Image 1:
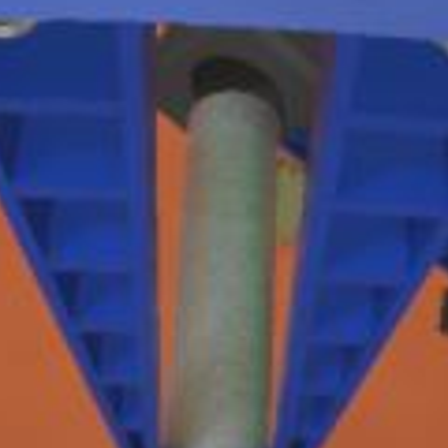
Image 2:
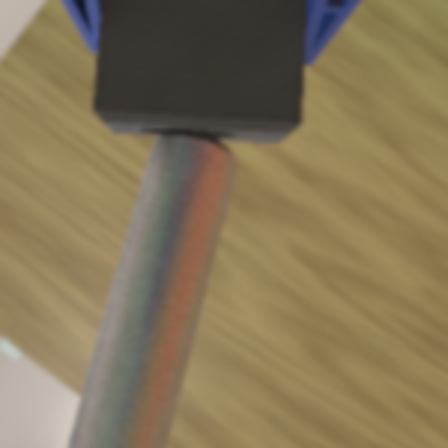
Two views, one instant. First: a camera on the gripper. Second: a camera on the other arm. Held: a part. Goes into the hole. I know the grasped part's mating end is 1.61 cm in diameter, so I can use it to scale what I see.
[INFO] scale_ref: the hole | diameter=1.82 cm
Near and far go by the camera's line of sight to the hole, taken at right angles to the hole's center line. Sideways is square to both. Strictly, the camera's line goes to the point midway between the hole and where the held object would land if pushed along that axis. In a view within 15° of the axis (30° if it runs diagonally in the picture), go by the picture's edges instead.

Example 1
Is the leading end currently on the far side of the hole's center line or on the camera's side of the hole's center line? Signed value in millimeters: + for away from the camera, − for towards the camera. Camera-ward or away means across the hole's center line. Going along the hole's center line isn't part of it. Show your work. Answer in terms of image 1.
Image 1: leading end at [234, 114], hole at [236, 94]
Image 2: leading end at [198, 144], hole at [188, 133]
Let g be the gap along the axis, d the offset away from image 1's camera, and s the offset to the right in image 1
s ≈ 1.5 mm
In image 1 it looks 3.3 mm out along the axis: 0.76 g + 0.65 d = 3.3
In image 2 it looks 2.0 mm across the axis (right is positive): 0.95 d - 0.31 s = 2.0
Solving: g = 2.1 mm, d = 2.6 mm
Final answer: 2.6
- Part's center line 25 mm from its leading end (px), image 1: [228, 223]
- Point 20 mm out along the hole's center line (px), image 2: [182, 241]
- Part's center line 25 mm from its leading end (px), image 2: [163, 274]
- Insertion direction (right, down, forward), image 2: [0.05, -0.98, 0.21]
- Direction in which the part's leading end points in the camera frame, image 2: [0.22, -0.85, 0.48]
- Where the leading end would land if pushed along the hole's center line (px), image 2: [199, 133]
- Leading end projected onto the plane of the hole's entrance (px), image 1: [239, 106]
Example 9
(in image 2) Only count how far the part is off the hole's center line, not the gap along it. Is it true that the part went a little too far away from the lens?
No
